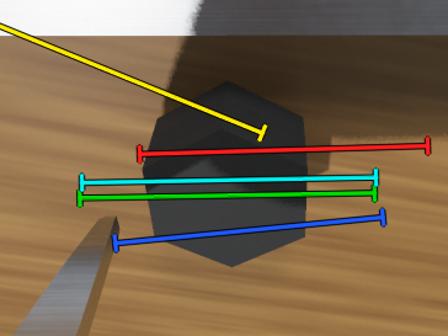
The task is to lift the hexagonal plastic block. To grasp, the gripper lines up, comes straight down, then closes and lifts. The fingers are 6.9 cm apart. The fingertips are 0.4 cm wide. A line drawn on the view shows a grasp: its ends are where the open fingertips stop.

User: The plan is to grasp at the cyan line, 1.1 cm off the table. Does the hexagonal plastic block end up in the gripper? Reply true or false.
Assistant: true
